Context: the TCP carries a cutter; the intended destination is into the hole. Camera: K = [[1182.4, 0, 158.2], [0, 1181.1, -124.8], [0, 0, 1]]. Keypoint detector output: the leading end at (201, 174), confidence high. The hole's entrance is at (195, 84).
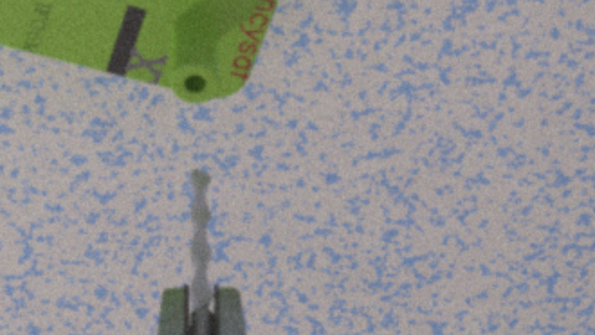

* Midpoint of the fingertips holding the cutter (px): (201, 302)
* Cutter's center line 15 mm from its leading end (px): (201, 245)
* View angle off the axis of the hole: 35°
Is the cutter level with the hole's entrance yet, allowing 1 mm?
No
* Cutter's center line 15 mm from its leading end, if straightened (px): (202, 245)
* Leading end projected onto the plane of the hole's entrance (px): (200, 135)
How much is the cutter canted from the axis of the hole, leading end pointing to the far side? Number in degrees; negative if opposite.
0
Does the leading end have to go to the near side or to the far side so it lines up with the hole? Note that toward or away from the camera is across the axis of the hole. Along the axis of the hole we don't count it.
Near side
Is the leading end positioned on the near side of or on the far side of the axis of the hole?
Far side
